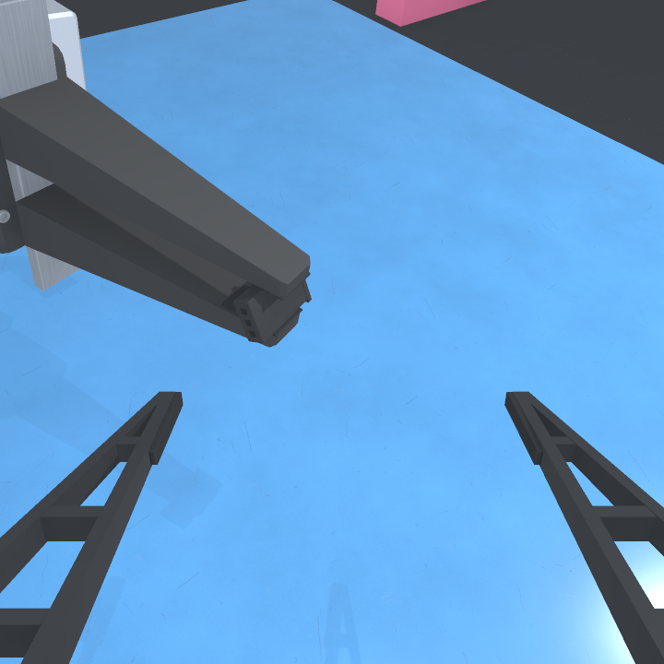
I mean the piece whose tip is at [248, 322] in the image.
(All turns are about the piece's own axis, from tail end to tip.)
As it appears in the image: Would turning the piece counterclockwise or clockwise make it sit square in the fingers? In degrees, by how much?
Clockwise, 30 degrees
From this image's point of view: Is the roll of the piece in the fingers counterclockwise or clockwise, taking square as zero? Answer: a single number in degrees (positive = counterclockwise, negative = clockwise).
+30
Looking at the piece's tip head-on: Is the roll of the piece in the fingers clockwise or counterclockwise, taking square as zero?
Counterclockwise
